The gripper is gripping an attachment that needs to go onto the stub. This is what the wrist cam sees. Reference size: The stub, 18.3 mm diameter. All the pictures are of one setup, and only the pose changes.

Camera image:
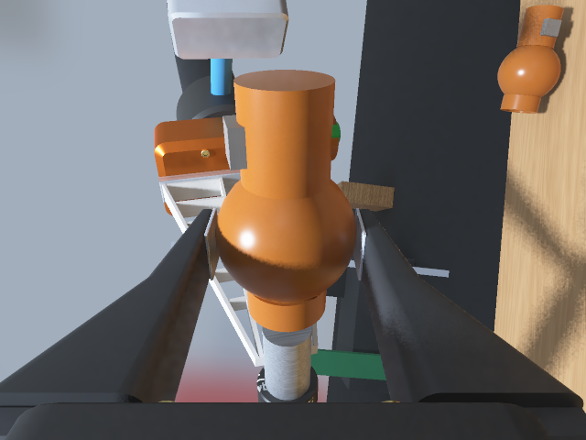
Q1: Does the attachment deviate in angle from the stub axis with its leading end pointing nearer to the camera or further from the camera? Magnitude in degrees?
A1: 0°
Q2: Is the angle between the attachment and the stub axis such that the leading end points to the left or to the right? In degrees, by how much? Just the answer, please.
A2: 0°
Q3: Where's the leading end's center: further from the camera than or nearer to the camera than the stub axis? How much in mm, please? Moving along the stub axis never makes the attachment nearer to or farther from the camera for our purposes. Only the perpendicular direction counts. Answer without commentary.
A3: 0.0 mm
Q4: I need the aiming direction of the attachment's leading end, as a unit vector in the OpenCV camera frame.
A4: [0.00, 0.86, 0.51]

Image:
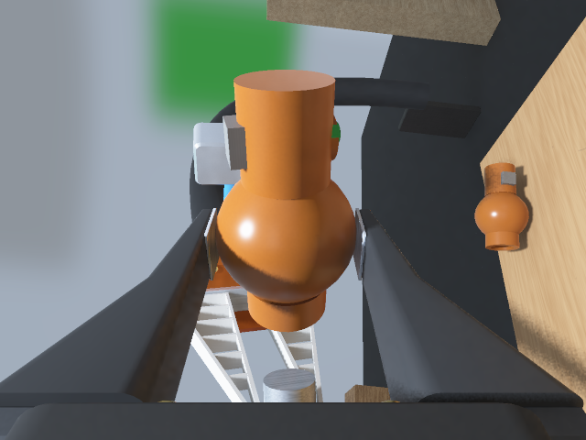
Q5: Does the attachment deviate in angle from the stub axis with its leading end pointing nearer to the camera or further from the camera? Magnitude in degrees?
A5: 29° further
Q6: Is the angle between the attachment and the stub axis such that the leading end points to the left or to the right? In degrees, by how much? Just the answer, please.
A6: 1° left
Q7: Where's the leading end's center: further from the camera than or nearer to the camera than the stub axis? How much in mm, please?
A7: 2.2 mm further
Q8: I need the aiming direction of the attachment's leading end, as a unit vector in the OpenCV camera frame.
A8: [0.00, 0.86, 0.51]

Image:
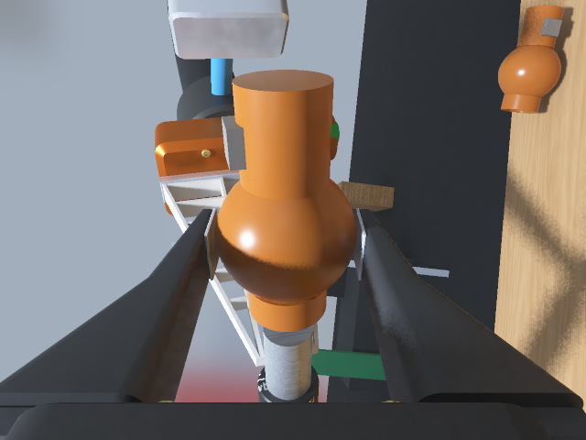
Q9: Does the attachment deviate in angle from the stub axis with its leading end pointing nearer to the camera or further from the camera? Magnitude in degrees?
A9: 0°
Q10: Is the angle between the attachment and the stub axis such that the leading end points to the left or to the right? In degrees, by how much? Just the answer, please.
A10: 0°
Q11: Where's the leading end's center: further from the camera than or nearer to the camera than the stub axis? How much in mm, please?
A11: 0.0 mm
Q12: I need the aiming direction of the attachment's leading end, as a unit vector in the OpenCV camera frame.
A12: [0.01, 0.86, 0.51]

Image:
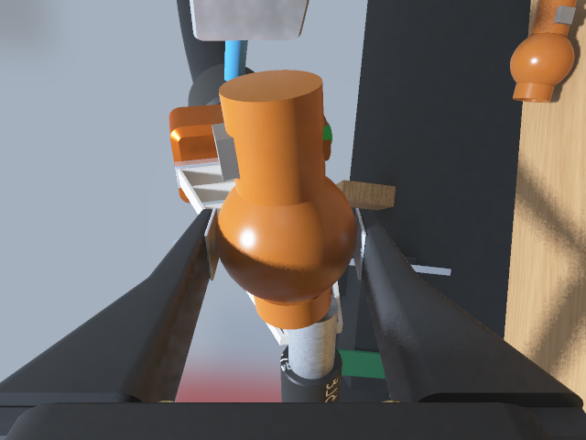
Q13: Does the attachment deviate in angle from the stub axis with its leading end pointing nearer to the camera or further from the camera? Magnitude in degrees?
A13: 4° further
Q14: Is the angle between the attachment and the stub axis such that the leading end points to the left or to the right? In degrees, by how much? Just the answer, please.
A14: 4° right
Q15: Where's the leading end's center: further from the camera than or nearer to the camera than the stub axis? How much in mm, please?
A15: 1.3 mm nearer
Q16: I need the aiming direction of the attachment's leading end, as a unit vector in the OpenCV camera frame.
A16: [0.07, 0.82, 0.57]

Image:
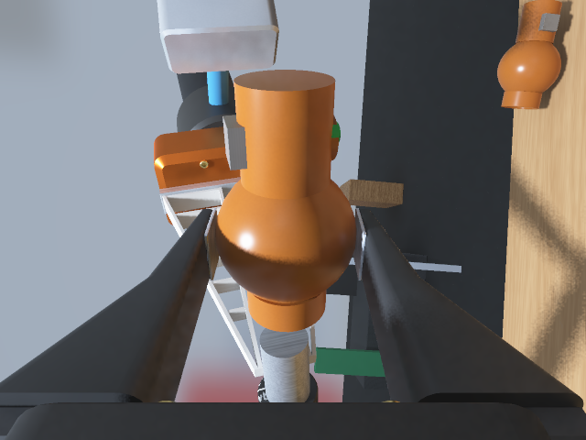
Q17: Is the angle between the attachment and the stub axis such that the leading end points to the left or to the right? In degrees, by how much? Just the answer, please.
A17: 2° left
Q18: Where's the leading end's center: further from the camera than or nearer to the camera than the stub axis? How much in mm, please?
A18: 0.6 mm further
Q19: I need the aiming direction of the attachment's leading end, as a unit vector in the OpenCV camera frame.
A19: [0.00, 0.86, 0.51]

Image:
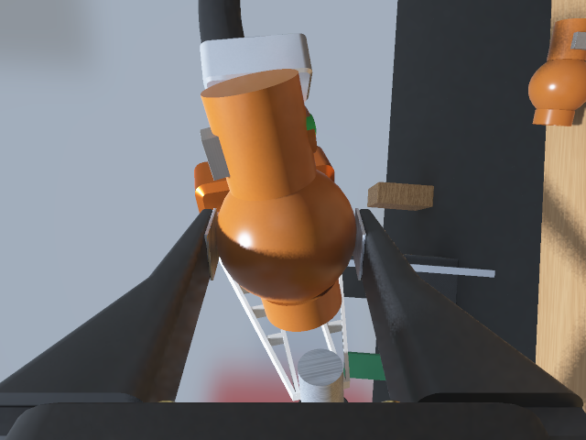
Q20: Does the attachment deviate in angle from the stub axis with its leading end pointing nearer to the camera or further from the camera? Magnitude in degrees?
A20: 1° nearer
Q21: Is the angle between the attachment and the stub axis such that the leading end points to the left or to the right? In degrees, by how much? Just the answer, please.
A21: 7° right
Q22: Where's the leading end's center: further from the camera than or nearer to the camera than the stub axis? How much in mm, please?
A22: 2.2 mm nearer
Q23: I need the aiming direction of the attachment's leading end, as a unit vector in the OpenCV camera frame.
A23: [0.20, 0.85, 0.49]

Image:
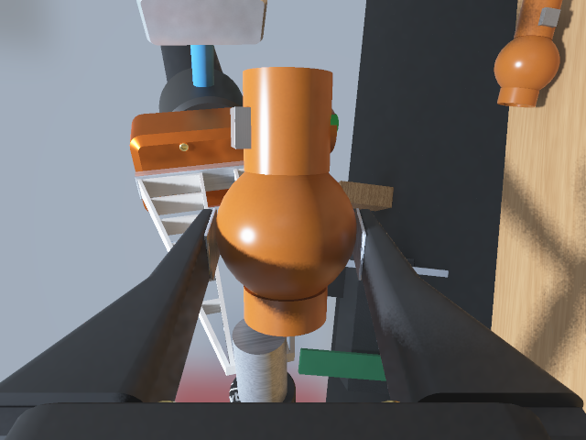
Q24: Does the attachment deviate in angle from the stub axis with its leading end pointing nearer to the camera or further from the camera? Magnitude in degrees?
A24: 17° nearer
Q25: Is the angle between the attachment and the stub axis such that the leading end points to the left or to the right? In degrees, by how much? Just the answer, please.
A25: 2° left
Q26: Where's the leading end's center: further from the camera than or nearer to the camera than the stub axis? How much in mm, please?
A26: 1.0 mm further
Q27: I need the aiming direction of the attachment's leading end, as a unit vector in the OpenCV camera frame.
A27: [-0.01, 0.97, 0.23]

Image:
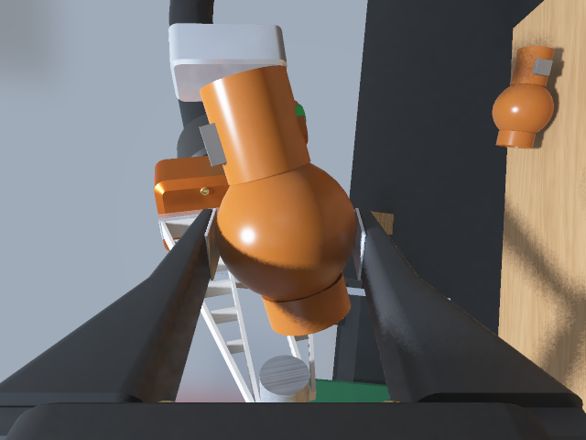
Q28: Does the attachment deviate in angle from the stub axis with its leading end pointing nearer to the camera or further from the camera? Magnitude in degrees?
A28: 15° nearer
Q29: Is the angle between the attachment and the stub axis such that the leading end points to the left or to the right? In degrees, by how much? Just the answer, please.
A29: 16° right
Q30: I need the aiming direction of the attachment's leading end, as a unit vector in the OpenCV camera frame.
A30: [0.27, 0.94, 0.20]
